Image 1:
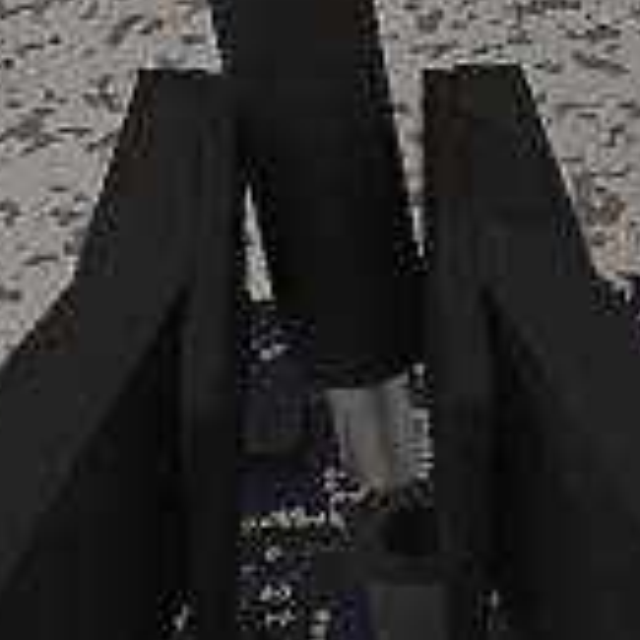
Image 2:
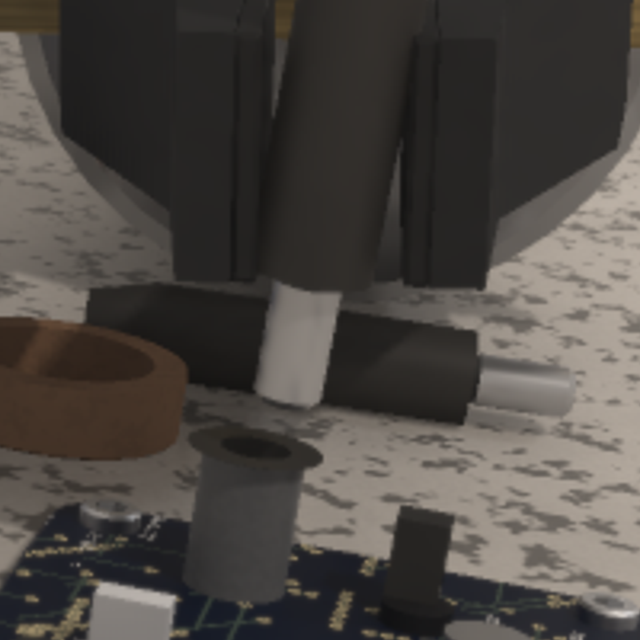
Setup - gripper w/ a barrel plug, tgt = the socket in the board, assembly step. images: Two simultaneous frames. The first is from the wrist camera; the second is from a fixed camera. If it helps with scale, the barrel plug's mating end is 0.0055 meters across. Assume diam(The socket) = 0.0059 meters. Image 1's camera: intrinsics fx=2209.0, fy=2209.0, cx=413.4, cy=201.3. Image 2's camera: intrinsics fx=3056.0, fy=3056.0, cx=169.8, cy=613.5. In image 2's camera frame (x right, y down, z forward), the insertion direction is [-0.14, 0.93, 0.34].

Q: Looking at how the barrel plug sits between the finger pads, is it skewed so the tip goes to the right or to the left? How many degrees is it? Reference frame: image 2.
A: left, 9 deg
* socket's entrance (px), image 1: (419, 530)
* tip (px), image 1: (385, 475)
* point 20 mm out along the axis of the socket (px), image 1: (381, 295)
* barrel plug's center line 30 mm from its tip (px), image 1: (310, 99)
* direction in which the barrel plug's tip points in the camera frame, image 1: [0.15, 0.85, 0.50]
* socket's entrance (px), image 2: (255, 448)
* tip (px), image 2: (285, 403)
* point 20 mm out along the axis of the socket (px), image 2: (294, 211)
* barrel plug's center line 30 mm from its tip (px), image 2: (354, 38)
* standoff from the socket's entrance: 4.5 mm
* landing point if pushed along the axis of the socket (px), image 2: (276, 455)
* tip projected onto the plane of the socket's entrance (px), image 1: (393, 525)
